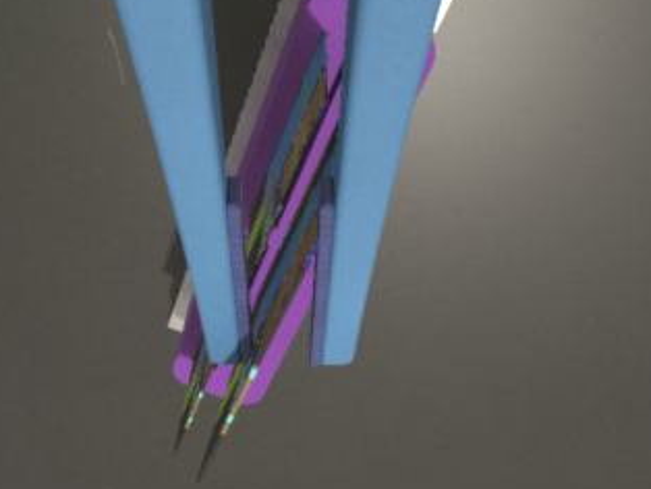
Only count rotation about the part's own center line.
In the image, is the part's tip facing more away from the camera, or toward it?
Away
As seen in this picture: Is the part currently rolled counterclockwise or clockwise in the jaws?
Clockwise
